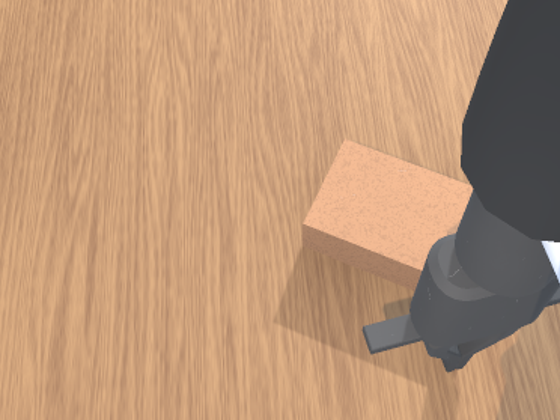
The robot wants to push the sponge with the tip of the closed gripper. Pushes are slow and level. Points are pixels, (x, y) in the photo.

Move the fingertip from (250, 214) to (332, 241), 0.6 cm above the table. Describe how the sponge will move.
It slides, and turns counterclockwise by about 10° (seen from above).

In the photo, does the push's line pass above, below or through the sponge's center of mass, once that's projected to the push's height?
Below it

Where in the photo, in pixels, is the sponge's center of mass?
(400, 221)

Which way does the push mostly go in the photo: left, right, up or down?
right
